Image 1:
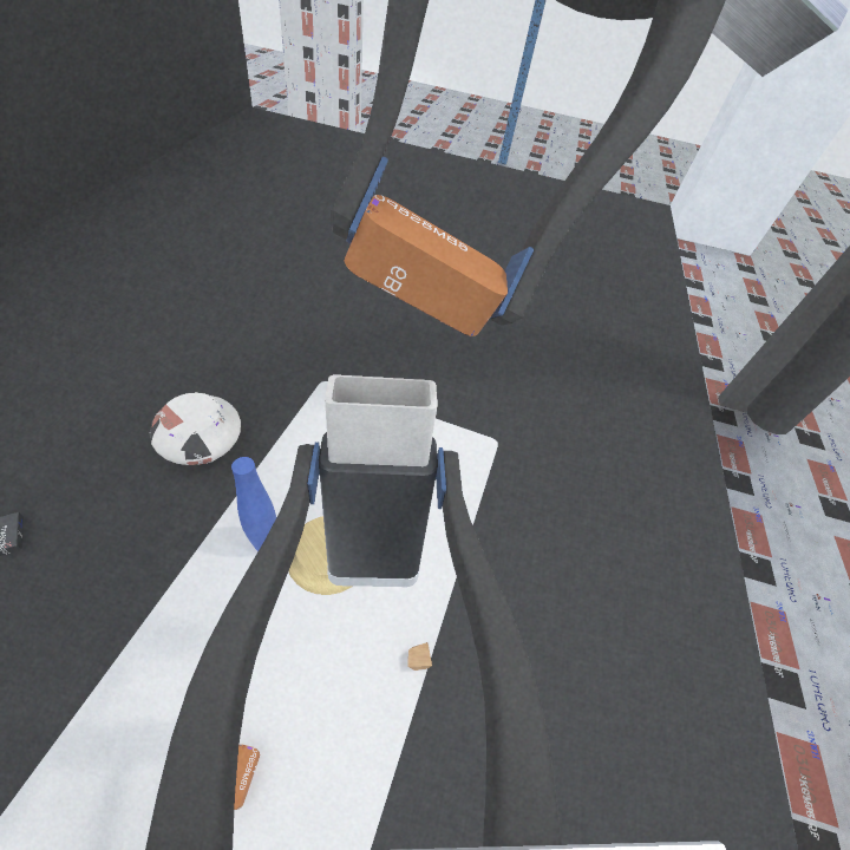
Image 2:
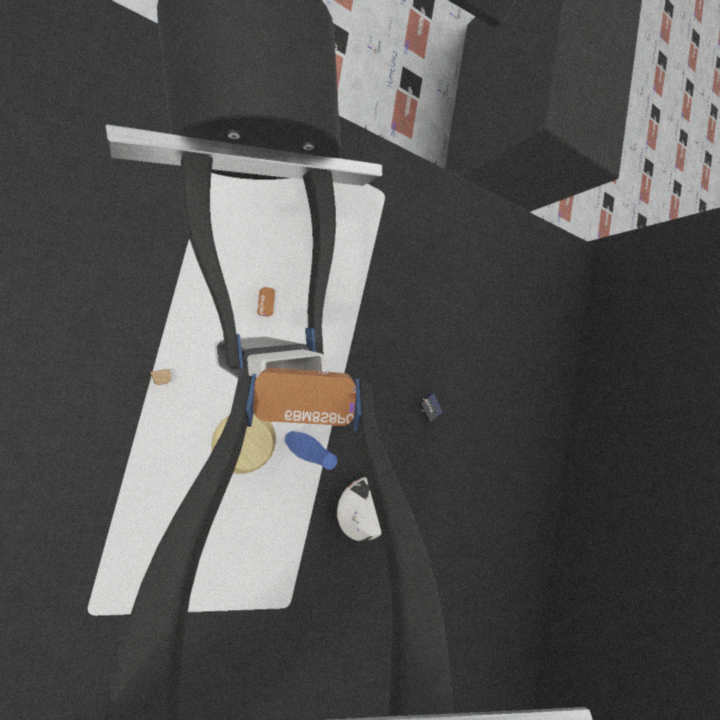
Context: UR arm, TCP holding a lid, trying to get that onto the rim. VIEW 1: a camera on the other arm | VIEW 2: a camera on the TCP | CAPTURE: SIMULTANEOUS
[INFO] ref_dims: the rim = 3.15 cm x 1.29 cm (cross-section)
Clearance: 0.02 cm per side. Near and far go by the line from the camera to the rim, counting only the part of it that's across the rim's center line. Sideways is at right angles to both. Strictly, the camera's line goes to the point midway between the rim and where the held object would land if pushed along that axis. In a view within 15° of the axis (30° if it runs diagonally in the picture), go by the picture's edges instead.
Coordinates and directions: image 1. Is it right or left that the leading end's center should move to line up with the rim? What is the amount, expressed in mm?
7 mm left
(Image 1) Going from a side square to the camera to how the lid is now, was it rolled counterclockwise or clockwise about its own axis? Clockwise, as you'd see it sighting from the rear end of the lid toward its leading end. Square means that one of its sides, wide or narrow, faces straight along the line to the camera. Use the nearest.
counterclockwise
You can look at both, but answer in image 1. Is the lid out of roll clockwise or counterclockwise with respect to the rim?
clockwise
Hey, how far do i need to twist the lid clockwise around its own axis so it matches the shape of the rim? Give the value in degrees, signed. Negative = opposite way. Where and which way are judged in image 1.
-8
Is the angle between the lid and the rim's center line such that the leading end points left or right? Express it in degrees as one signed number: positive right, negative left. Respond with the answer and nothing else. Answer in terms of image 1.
-23
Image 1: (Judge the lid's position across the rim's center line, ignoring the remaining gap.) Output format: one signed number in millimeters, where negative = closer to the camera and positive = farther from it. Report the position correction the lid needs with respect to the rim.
-4
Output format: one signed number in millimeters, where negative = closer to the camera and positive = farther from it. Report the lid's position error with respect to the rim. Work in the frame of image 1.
4
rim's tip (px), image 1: [382, 391]
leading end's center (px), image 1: [415, 289]
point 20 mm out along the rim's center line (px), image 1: [385, 331]
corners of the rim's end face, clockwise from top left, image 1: [329, 374], [435, 380], [437, 409], [323, 403]
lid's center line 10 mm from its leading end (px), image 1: [435, 254]
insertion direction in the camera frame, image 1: [-0.09, 0.71, 0.70]
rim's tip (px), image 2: [295, 370]
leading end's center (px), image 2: [305, 392]
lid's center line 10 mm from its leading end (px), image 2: [305, 398]
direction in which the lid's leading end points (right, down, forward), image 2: [-0.11, -0.14, 0.98]
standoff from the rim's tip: 30 mm
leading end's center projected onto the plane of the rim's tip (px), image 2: [281, 380]
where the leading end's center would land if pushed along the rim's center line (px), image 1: [406, 383]
